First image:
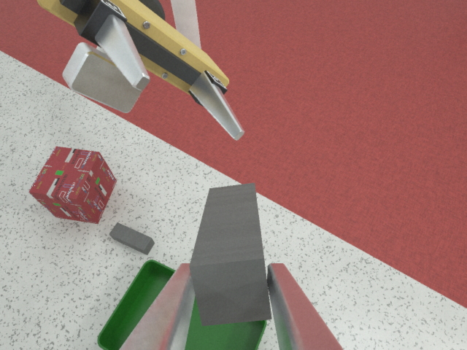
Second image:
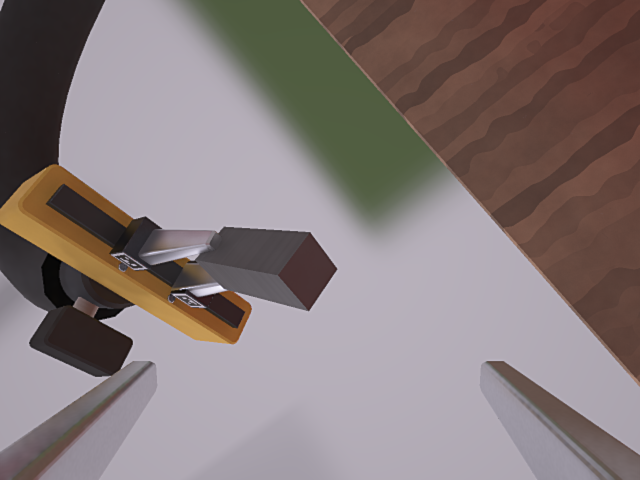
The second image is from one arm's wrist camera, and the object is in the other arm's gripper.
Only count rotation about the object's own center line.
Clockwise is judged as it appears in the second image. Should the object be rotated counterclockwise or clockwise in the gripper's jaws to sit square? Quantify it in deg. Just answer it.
8° counterclockwise
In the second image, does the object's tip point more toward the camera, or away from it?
Toward
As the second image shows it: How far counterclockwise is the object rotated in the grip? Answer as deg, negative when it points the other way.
-8
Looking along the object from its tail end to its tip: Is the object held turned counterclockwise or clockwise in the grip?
Counterclockwise
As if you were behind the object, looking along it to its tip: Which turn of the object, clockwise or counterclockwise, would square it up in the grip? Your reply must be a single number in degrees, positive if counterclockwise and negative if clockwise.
-8
